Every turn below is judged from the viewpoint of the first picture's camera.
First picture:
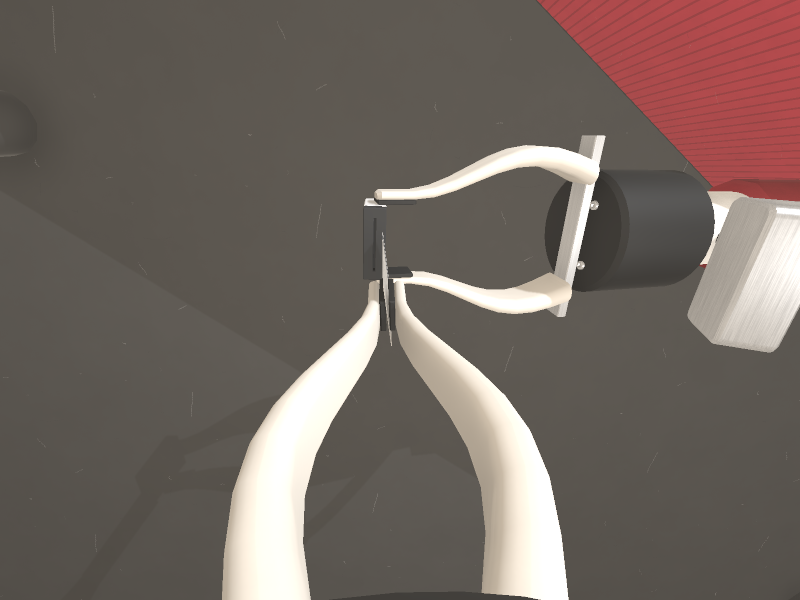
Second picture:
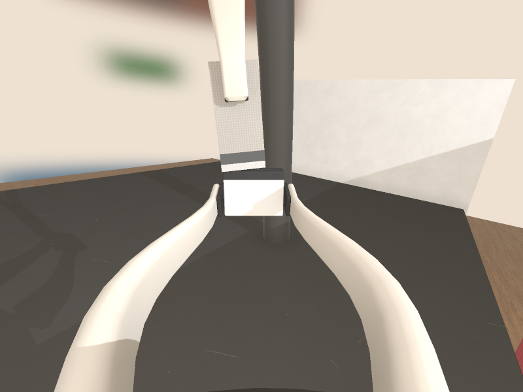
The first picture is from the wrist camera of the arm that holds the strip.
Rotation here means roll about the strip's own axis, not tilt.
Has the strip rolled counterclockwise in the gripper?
Yes
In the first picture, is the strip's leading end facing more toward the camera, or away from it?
Away
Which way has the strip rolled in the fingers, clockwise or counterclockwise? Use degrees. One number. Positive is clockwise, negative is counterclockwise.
-5
